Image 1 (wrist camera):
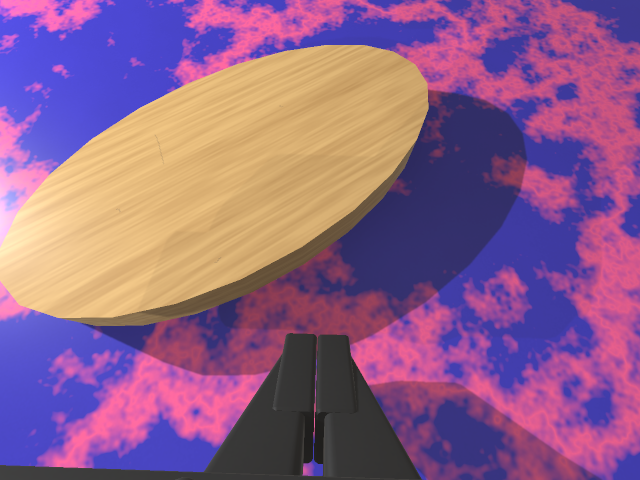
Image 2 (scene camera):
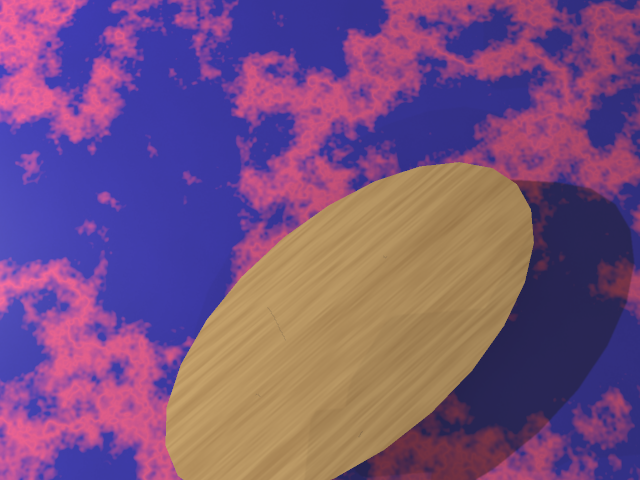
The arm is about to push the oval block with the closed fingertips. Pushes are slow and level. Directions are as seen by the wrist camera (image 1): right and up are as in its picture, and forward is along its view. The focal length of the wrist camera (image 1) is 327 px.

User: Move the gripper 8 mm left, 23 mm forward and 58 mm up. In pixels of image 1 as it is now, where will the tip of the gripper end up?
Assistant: (295, 171)

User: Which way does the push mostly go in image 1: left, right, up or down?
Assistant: up

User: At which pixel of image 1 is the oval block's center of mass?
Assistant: (244, 170)

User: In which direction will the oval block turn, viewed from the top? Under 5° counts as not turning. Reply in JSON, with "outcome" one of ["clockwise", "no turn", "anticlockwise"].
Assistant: {"outcome": "anticlockwise"}

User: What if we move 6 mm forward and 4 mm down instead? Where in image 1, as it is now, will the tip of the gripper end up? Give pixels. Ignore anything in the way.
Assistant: (316, 360)

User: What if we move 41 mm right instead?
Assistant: (459, 355)

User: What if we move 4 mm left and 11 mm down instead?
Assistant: (303, 393)
